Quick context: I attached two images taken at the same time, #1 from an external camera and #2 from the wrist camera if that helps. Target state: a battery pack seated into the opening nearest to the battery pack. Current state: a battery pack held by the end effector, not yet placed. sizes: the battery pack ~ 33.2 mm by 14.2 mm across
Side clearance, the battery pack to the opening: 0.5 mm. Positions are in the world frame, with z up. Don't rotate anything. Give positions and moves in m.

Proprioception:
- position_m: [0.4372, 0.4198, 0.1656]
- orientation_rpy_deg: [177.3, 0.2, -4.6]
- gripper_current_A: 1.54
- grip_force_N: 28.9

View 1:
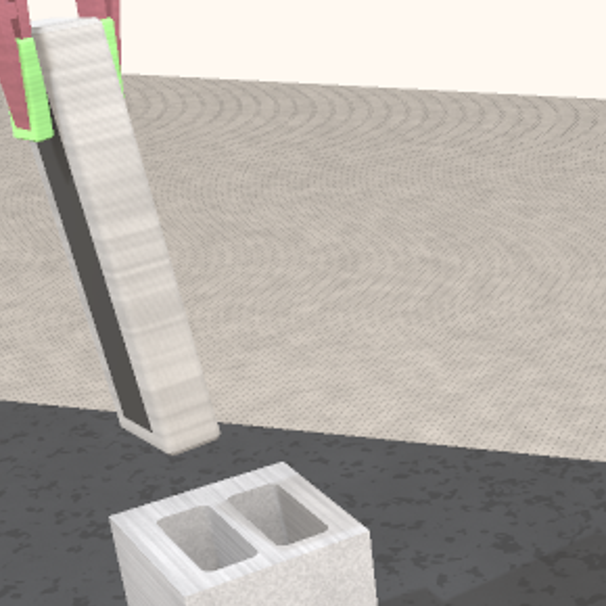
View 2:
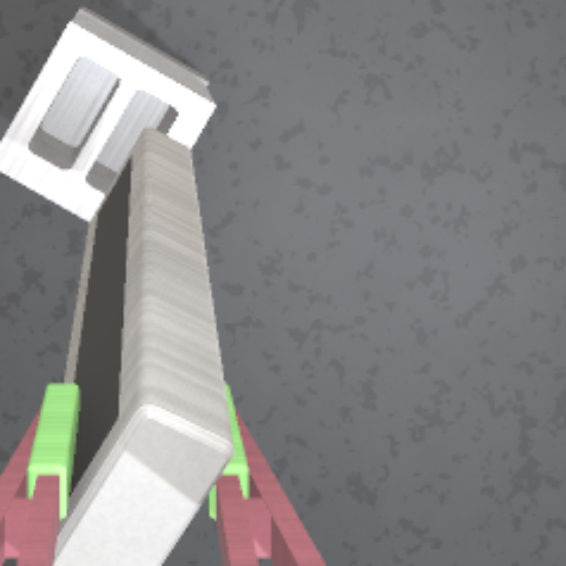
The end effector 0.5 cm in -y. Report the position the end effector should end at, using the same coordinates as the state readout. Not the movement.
[0.4372, 0.4148, 0.1656]

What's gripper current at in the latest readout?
1.54 A
